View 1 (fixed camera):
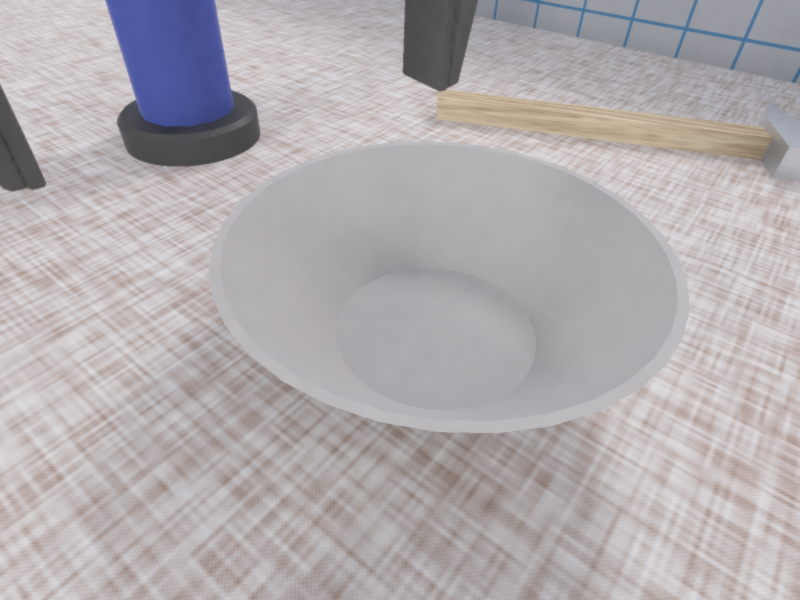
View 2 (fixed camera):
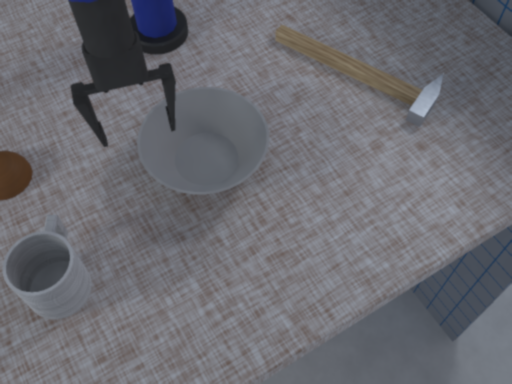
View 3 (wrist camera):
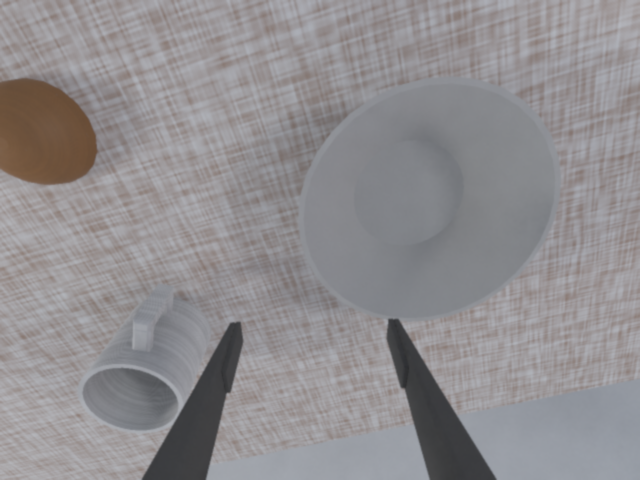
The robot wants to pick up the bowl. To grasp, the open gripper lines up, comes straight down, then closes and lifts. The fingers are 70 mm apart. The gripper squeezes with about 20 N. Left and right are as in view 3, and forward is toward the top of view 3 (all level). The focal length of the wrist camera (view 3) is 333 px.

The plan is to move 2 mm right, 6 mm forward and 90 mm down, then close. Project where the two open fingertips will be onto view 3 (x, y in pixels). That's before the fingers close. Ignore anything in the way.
[267, 237] and [364, 236]

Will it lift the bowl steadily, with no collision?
No

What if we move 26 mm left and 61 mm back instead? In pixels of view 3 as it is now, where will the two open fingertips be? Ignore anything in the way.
[206, 416] and [330, 412]

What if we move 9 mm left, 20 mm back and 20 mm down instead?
[235, 334] and [360, 331]

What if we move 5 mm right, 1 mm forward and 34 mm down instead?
[261, 288] and [383, 286]

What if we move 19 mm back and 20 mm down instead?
[252, 332] and [376, 330]

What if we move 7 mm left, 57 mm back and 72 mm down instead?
[258, 324] and [351, 322]

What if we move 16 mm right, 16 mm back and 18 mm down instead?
[279, 331] and [405, 328]

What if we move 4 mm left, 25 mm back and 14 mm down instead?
[244, 348] and [370, 345]

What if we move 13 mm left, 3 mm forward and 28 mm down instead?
[227, 292] and [353, 290]
